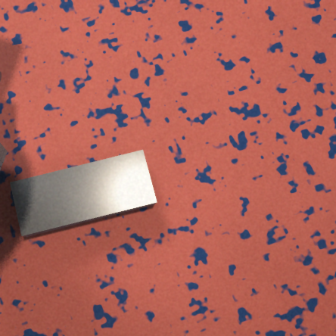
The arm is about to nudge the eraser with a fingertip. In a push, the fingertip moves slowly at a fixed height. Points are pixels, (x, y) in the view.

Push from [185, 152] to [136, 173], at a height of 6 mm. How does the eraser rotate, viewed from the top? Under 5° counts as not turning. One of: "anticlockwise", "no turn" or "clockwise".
no turn

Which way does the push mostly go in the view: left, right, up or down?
left
